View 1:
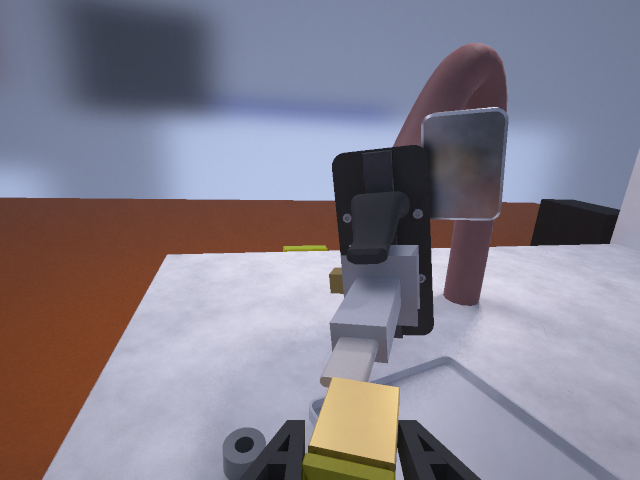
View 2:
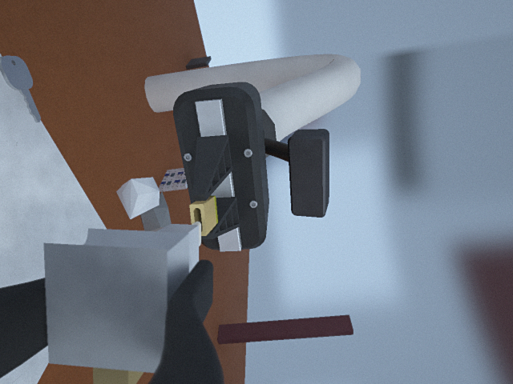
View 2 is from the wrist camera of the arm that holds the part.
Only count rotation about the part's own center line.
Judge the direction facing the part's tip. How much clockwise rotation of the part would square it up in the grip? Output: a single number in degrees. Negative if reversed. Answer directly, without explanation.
-1
